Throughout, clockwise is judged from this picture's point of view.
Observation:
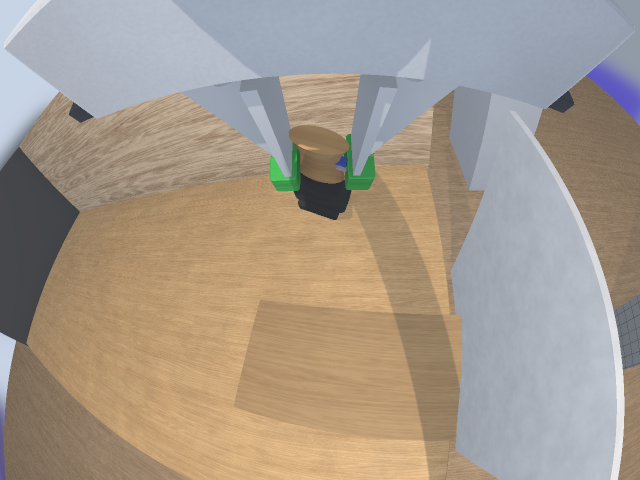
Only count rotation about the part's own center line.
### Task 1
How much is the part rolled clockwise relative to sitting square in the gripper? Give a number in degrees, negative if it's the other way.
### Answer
+20
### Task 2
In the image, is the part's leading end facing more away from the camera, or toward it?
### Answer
Away
